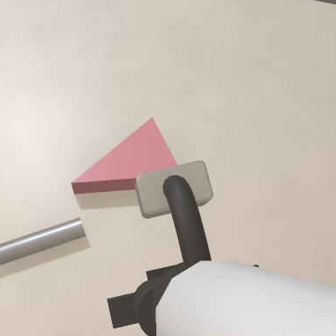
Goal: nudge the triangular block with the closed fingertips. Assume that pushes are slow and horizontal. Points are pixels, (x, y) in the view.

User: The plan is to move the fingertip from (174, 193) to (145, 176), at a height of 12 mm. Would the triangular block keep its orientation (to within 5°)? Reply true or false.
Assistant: false
